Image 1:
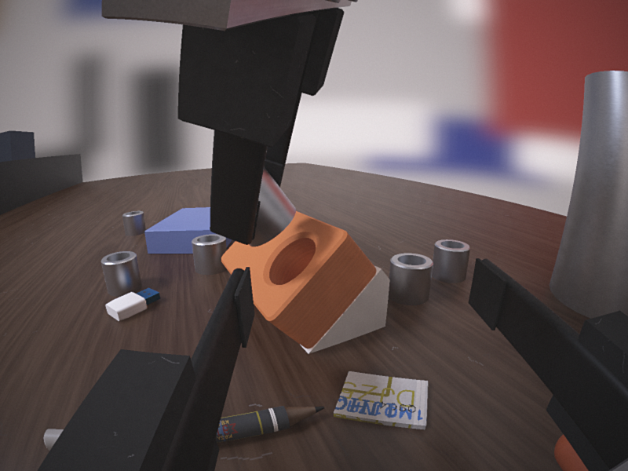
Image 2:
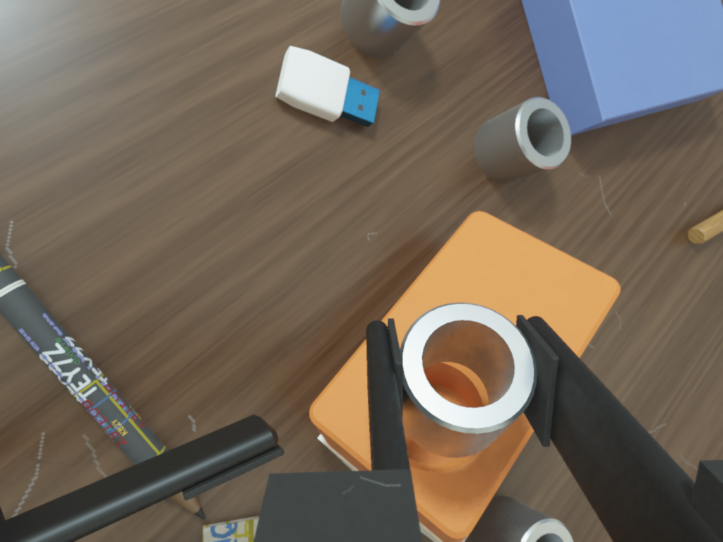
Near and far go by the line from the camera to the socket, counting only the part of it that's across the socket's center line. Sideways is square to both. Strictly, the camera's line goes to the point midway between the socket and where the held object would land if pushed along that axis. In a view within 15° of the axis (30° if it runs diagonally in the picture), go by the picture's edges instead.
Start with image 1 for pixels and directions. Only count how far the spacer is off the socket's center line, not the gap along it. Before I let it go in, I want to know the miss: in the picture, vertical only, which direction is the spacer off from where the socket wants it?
Up

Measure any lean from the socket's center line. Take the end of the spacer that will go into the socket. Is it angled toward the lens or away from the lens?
Toward the lens

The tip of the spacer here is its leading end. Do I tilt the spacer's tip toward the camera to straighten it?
No.

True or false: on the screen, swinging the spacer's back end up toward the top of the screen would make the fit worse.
True

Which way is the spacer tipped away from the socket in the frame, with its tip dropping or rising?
dropping
